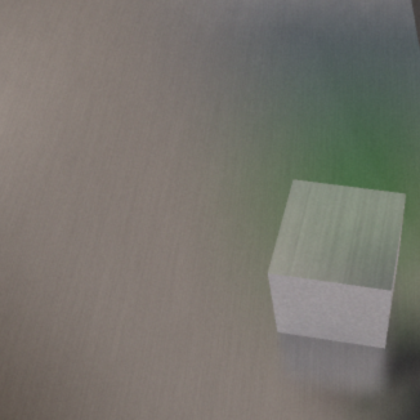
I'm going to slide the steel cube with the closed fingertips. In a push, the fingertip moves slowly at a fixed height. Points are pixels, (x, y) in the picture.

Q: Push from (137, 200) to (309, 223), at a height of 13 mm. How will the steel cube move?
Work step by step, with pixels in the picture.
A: In the picture, it goes mostly right.
The center of mass is at (339, 265). Projected to the push's height, it's at (339, 270).
The push's line passes above the center of mass.
Pushing right, above the center of mass, turns it clockwise.
Answer: It slides, and turns clockwise by about 30° (seen from above).
